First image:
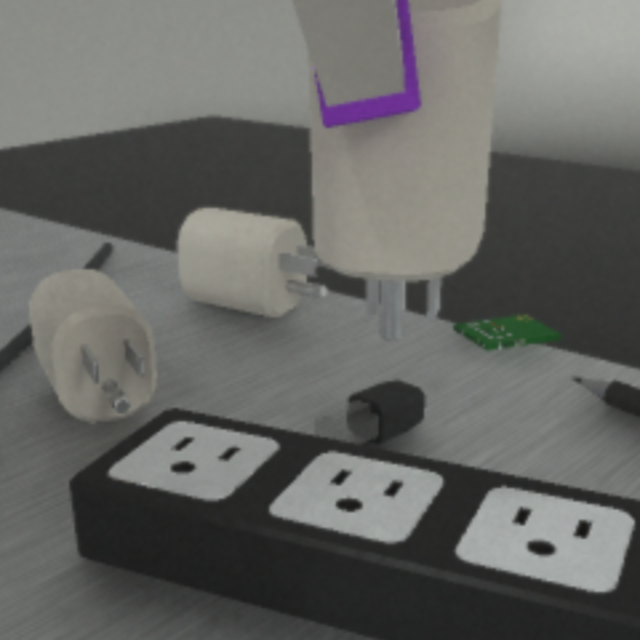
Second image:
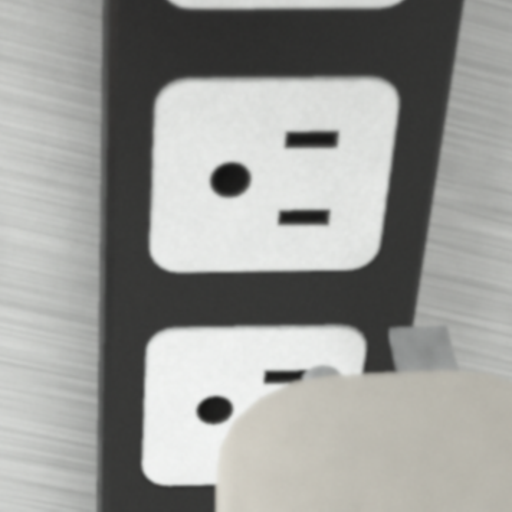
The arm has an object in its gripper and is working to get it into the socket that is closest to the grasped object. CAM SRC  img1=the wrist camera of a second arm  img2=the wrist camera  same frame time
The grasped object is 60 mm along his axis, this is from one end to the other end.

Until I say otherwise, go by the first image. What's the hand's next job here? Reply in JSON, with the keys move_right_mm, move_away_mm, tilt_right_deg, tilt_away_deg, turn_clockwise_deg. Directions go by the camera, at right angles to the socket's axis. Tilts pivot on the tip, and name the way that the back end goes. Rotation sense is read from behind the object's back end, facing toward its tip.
{"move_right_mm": -6.4, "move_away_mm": -4.4, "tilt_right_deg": 2, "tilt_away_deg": 7, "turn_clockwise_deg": 7}
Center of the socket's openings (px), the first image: [358, 492]
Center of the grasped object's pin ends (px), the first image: [398, 323]
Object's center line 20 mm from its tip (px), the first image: [400, 228]
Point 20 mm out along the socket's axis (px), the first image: [362, 410]
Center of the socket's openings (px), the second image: [271, 179]
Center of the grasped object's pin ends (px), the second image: [373, 376]
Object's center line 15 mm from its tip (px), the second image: [388, 466]
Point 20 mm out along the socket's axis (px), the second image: [296, 258]
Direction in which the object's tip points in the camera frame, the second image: [0.08, -0.47, 0.88]
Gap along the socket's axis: 37.7 mm
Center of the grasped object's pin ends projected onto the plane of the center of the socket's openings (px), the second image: [312, 207]
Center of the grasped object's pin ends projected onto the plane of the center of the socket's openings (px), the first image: [387, 484]
